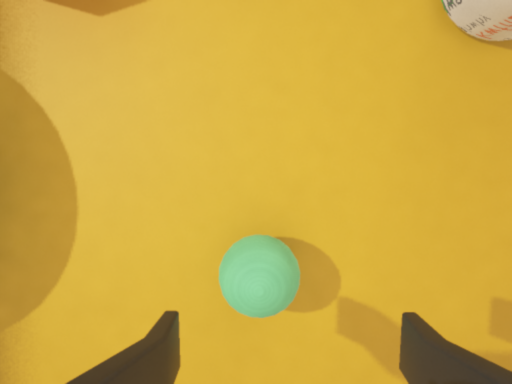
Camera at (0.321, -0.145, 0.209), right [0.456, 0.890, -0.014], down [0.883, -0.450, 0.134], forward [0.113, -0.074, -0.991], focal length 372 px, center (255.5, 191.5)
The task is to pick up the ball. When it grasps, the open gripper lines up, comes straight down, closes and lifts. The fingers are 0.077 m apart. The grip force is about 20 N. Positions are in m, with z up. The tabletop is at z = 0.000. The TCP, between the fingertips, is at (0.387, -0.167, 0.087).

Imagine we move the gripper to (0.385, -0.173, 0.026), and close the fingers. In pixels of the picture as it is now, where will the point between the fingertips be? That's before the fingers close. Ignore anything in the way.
(269, 279)

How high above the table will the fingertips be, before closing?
0.026 m

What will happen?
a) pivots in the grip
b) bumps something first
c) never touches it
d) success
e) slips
d

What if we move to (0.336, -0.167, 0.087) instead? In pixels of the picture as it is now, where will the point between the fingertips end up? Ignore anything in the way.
(222, 213)
